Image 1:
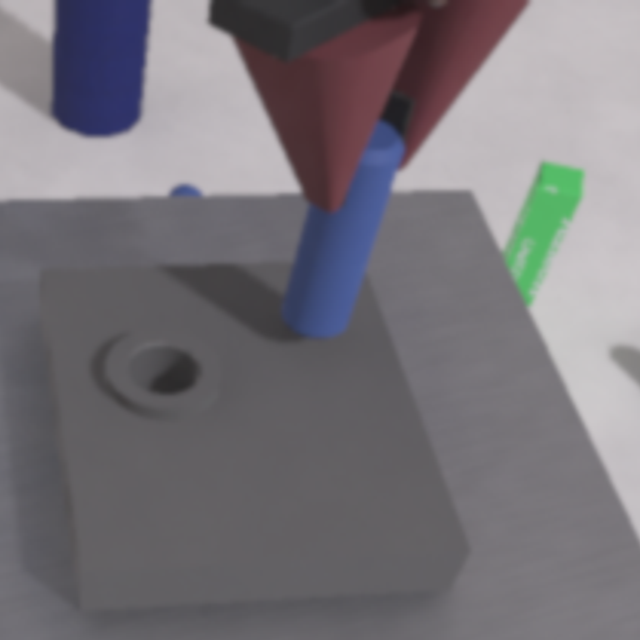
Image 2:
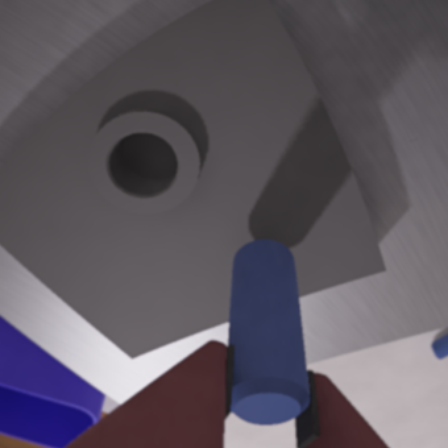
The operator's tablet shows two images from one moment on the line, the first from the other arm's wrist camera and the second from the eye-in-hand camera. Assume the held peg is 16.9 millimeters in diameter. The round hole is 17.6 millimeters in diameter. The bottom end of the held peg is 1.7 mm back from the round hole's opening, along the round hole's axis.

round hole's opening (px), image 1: [163, 367]
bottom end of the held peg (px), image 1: [312, 321]
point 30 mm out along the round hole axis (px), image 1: [179, 257]
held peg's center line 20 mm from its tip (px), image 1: [334, 249]
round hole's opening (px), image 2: [142, 165]
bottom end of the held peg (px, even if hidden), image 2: [263, 260]
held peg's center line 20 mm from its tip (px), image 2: [265, 310]
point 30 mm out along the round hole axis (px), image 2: [98, 229]
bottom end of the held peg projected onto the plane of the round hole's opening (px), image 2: [263, 256]
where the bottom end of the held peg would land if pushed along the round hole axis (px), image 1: [311, 327]
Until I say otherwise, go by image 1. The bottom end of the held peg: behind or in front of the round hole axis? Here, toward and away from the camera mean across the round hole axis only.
behind
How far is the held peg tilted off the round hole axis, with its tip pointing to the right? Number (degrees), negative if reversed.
-1
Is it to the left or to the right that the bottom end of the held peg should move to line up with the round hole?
left
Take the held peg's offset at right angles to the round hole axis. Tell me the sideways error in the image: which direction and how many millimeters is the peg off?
Right, 33.6 mm
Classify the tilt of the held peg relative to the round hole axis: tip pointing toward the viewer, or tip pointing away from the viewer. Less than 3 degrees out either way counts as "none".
none
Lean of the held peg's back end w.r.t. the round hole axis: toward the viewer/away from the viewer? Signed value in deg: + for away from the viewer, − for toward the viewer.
2
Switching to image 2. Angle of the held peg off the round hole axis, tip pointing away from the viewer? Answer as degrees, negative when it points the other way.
0
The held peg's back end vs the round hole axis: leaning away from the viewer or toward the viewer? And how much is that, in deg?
0 degrees
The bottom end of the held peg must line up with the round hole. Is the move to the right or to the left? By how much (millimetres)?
left, 37.1 mm
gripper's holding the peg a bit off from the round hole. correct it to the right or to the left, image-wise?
to the left
